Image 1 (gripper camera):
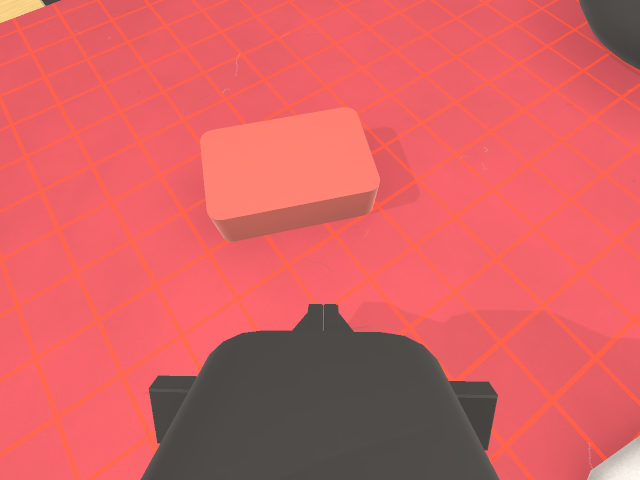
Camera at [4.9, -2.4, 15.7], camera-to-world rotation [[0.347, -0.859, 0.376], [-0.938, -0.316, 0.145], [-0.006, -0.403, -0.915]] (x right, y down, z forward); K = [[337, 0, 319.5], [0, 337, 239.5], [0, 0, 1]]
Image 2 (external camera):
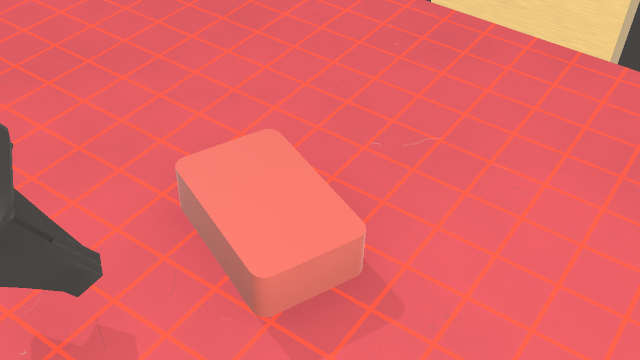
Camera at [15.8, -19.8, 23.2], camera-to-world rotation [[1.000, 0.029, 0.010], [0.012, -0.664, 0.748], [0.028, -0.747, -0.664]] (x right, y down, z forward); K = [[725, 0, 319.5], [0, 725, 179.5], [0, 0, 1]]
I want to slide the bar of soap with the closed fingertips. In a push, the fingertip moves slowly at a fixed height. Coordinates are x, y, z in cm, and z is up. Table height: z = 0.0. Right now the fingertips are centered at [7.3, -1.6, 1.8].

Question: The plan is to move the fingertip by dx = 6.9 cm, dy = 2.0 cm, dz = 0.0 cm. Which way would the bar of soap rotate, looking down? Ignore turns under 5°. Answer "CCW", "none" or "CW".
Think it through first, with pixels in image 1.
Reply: The push goes from [323, 319] to [333, 172].
In image 1, it goes mostly up.
The center of mass is at [289, 173]. Projected to the push's height, it's at [288, 165].
The push's line passes right of the center of mass.
Pushing up, right of the center of mass, turns it counterclockwise.
Answer: CCW

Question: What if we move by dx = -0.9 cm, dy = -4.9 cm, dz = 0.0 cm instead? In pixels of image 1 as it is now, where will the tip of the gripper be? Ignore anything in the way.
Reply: [437, 387]

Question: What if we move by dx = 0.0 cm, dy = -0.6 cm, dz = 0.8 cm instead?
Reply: [337, 321]
